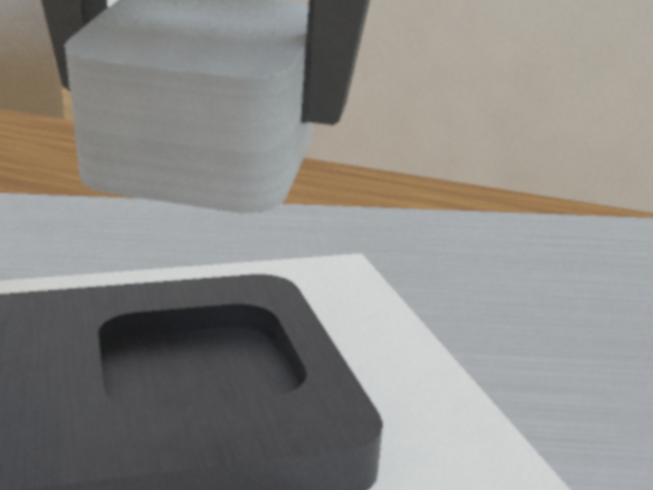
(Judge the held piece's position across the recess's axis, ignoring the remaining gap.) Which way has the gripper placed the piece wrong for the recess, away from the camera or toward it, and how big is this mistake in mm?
Toward the camera, 9 mm.
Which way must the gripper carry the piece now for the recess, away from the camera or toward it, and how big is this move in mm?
Away from the camera, 9 mm.
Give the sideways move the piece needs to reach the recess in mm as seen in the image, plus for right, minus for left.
-1 mm
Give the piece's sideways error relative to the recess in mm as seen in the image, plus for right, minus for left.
+1 mm
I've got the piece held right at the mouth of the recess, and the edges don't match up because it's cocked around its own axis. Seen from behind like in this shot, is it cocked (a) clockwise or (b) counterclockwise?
a
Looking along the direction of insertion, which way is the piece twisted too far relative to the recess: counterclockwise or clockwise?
clockwise
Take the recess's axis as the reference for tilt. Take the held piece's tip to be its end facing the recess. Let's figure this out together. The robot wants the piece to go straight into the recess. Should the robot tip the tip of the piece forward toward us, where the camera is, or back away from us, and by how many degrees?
Forward toward us, 12 degrees.
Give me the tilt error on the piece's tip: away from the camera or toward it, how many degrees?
Away from the camera, 12°
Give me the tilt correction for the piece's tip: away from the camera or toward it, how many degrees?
Toward the camera, 12°
